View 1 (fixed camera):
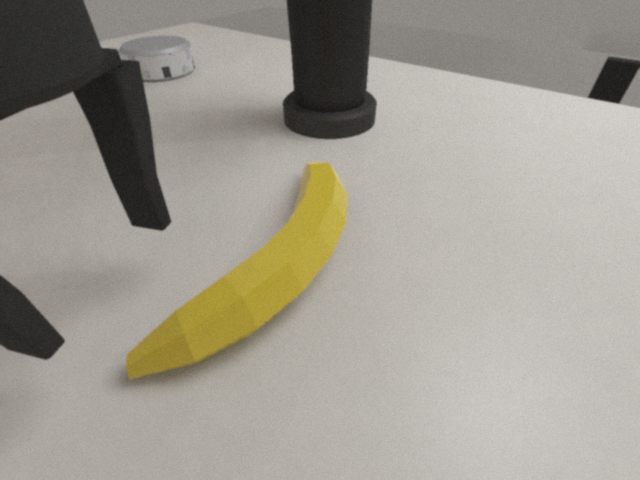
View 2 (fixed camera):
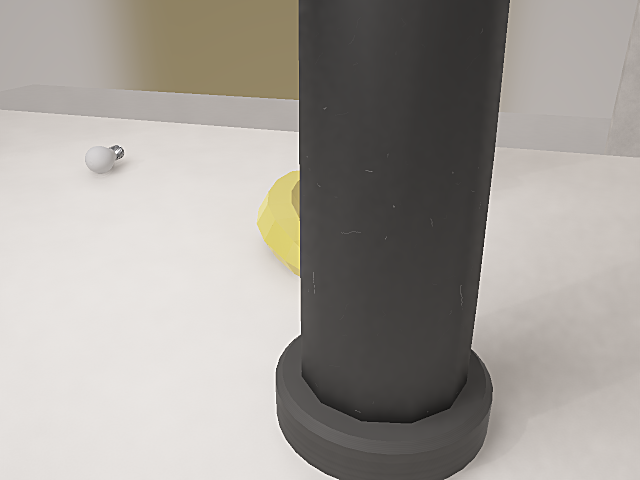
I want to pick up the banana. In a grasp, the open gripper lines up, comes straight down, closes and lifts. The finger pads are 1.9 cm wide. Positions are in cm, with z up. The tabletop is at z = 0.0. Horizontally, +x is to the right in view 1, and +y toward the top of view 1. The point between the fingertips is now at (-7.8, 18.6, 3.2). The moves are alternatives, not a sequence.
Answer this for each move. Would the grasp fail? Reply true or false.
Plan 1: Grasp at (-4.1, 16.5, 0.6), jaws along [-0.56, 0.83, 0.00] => false
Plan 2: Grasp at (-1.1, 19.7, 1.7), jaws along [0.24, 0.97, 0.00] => true
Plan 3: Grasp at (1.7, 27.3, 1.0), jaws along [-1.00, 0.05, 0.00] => false
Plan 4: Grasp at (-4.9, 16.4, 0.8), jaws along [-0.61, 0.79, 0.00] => false
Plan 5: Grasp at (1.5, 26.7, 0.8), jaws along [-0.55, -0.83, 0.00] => true
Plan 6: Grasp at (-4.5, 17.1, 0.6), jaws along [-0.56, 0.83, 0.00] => false
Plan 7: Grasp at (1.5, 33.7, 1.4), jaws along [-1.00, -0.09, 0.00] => true
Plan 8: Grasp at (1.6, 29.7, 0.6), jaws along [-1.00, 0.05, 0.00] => false
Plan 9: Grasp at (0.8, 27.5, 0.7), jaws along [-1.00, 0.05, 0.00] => false
